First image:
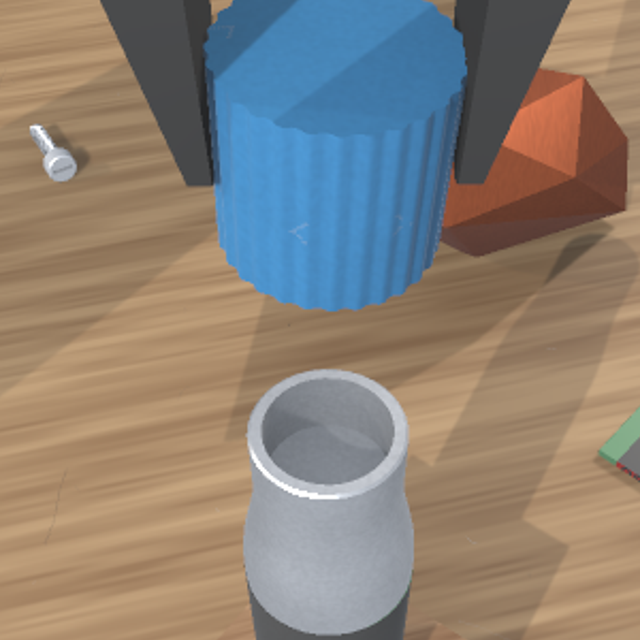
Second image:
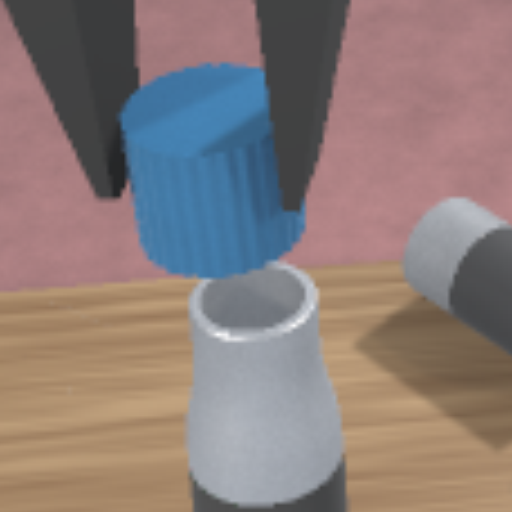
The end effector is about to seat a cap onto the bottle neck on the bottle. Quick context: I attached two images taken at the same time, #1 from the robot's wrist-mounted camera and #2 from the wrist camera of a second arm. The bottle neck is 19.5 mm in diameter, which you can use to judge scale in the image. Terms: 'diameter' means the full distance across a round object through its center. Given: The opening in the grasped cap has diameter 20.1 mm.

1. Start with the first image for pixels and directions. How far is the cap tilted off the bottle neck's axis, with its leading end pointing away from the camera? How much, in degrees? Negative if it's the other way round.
0
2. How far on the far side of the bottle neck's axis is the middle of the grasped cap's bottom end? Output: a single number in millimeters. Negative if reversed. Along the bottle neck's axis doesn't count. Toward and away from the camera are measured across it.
10.6
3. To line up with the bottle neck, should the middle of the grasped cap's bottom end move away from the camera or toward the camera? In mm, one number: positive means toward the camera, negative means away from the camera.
10.6
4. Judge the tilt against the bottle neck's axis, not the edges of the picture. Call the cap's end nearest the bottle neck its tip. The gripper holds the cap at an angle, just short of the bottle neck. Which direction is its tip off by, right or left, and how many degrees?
Left, 2 degrees
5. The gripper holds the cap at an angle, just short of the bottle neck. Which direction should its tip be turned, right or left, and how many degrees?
Right, 2 degrees
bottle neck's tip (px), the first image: (327, 429)
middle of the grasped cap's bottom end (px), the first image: (328, 229)
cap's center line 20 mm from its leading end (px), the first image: (337, 53)
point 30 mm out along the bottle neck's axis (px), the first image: (326, 233)
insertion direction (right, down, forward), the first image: [-0.01, 0.50, 0.87]
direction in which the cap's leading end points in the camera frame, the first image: [-0.05, 0.50, 0.87]
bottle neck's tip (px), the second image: (252, 297)
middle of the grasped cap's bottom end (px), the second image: (223, 227)
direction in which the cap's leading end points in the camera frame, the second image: [0.03, 0.86, 0.50]
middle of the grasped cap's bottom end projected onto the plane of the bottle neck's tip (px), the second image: (234, 342)
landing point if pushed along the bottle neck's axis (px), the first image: (329, 361)
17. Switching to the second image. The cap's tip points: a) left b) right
b
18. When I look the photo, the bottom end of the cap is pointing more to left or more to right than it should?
right
